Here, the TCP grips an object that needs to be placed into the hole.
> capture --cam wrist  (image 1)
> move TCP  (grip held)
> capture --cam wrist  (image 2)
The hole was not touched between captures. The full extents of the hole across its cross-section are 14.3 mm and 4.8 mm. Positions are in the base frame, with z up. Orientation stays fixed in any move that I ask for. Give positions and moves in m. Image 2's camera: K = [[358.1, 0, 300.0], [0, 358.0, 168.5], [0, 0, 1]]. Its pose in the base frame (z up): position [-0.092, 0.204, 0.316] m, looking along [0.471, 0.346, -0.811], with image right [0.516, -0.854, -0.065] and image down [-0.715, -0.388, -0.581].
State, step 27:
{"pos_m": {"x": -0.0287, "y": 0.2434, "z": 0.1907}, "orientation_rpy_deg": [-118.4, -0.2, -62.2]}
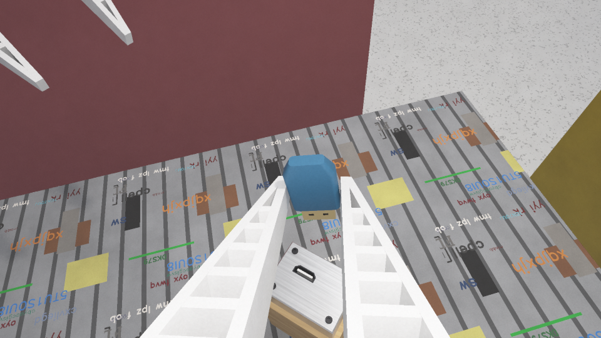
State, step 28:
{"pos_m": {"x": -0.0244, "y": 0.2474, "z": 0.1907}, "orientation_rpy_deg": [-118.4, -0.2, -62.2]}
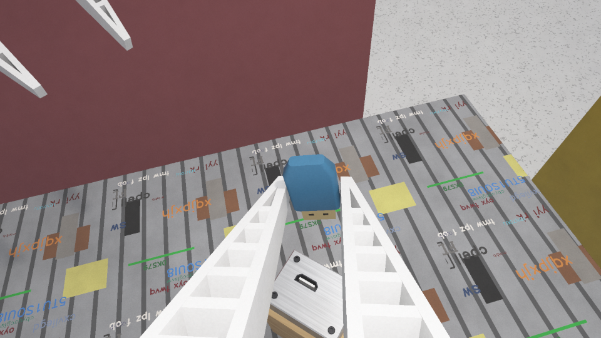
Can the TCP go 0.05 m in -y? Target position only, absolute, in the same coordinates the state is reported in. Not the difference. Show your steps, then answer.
Now at {"x": -0.0244, "y": 0.2474, "z": 0.1907}
Move by {"x": 0.0000, "y": -0.0500, "z": 0.0000}
x: -0.0244 + 0.0000 = -0.0244
y: 0.2474 - 0.0500 = 0.1974
z: 0.1907 + 0.0000 = 0.1907
Final answer: {"x": -0.0244, "y": 0.1974, "z": 0.1907}

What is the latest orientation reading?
[-118.4, -0.2, -62.2]

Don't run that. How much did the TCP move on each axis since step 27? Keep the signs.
{"x": 0.0043, "y": 0.0040, "z": 0.0000}
